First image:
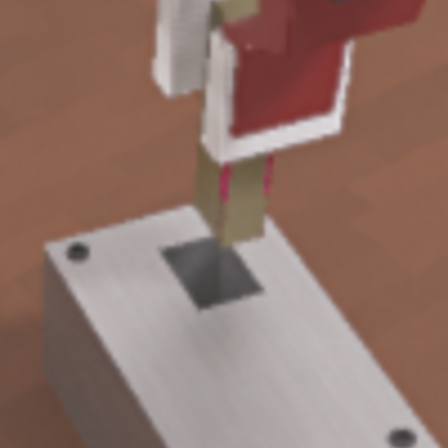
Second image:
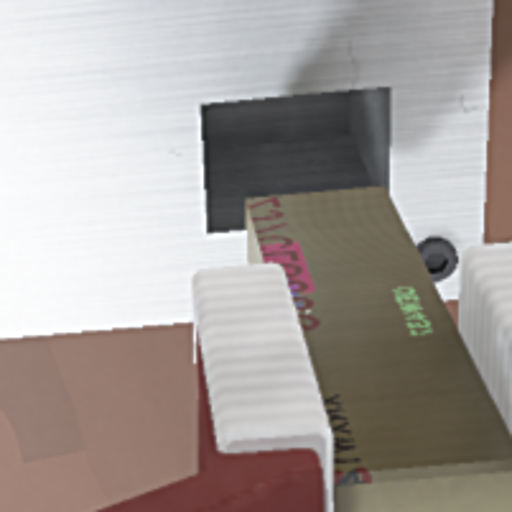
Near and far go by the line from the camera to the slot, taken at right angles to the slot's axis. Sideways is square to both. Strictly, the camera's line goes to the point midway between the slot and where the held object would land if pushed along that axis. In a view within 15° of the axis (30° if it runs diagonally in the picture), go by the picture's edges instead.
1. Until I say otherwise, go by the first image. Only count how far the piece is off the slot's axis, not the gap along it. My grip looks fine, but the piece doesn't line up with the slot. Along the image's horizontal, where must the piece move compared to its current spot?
To the left of it.
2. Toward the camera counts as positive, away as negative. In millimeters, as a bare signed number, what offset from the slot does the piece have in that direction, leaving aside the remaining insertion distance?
-2
